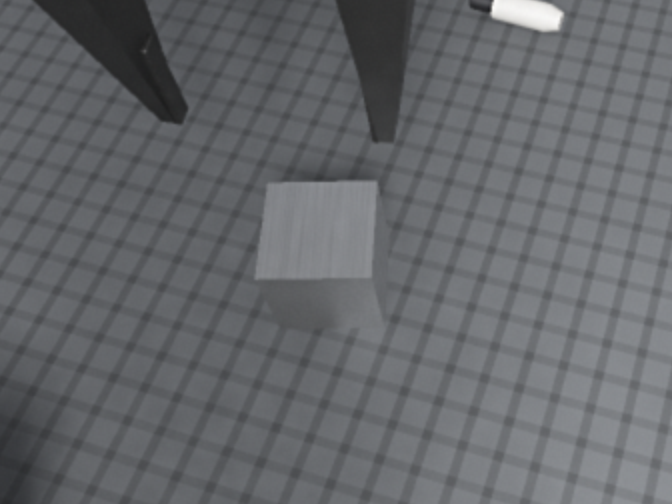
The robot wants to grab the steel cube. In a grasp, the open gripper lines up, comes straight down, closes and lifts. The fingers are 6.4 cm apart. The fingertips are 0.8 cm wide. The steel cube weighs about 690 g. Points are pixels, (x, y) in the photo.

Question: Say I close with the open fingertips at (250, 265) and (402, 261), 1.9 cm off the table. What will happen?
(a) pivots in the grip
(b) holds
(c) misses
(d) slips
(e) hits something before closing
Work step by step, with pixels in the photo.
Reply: Way in: clear.
The fingers overlap it by 2.6 cm from their tips.
Width at the pads: 4.4 cm
Once gripped, the pads press on it head-on.
Weight: about 690 g
Center of mass: (327, 256), 0.1 cm horizontally from the middle of where it's gripped
The pads can hold that.
Answer: b
